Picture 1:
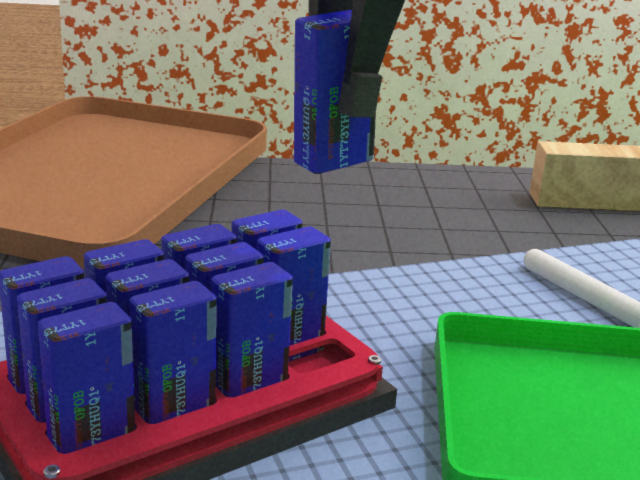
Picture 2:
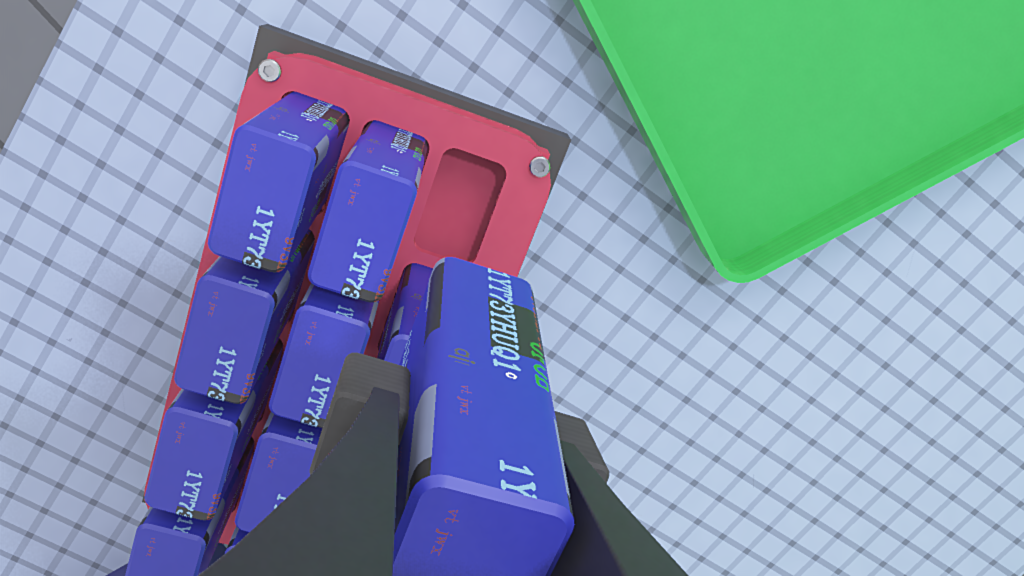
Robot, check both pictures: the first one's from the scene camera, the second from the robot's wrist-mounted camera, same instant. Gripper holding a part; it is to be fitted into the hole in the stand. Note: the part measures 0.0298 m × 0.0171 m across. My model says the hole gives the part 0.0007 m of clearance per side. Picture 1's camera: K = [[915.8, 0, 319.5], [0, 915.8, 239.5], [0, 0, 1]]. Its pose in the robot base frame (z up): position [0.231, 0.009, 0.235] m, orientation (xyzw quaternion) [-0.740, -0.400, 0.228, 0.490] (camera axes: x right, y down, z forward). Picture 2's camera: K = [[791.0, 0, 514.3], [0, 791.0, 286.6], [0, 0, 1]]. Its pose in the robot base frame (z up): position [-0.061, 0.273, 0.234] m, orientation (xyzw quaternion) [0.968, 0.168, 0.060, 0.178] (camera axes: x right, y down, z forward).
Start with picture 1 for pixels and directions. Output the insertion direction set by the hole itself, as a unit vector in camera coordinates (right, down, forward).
[-0.05, 0.91, 0.42]

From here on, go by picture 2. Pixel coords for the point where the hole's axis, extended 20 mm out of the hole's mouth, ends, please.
(458, 229)

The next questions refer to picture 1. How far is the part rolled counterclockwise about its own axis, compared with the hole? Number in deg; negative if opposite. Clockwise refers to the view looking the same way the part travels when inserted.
0

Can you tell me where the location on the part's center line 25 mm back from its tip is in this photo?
(335, 100)

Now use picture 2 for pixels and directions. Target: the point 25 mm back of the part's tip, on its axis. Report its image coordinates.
(458, 427)

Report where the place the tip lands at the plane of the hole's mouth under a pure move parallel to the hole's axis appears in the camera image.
(462, 202)

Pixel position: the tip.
(459, 342)

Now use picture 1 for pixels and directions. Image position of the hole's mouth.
(317, 355)

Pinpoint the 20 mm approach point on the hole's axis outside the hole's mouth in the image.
(320, 315)

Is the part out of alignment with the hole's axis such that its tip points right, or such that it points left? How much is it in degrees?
2 degrees right

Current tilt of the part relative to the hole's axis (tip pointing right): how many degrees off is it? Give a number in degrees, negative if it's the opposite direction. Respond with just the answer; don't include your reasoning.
2

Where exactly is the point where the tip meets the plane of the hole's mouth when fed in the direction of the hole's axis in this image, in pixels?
(321, 354)

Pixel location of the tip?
(333, 161)

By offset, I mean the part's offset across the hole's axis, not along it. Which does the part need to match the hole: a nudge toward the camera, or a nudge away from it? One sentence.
It needs a nudge toward the camera.

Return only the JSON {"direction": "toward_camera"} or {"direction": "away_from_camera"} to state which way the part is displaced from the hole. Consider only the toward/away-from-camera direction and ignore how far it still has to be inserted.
{"direction": "away_from_camera"}

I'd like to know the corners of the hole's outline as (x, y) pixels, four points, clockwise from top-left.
(276, 355), (334, 336), (358, 355), (300, 375)

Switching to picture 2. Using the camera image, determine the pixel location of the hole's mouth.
(459, 208)

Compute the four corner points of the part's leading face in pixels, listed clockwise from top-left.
(442, 256), (531, 284), (475, 419), (392, 396)

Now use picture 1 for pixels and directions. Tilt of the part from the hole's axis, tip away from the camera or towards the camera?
away

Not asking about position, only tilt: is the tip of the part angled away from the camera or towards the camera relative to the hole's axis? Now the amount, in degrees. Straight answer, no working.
3 degrees away

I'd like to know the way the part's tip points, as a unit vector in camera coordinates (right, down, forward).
[-0.02, 0.89, 0.46]

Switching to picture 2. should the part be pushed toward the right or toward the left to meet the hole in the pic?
toward the left

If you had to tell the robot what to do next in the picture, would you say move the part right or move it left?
I'd say move it left.
